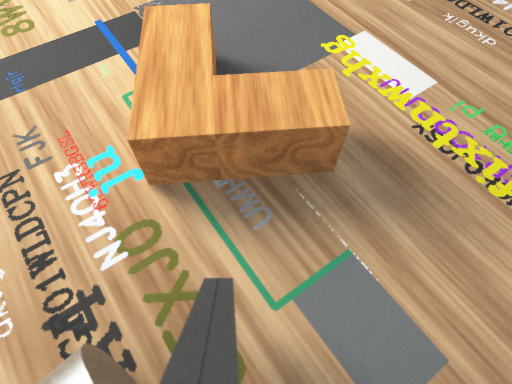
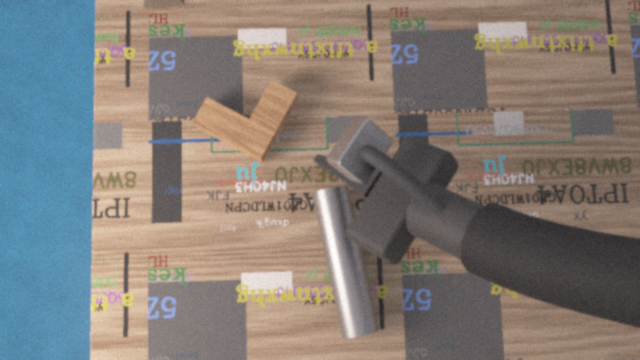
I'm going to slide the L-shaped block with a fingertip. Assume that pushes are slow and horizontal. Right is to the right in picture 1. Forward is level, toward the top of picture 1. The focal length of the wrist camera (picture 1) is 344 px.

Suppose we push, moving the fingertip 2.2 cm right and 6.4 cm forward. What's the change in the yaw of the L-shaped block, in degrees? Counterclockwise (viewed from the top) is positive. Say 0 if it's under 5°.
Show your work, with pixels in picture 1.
The push goes from [219, 286] to [284, 125].
In picture 1, it goes mostly up.
The center of mass is at [214, 101].
The push's line passes right of the center of mass.
Pushing up, right of the center of mass, turns it counterclockwise.
Answer: 15

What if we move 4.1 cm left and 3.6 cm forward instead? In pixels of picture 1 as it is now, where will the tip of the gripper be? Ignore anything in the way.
[108, 184]

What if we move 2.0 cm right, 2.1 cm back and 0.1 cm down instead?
[288, 365]

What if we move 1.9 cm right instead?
[284, 287]
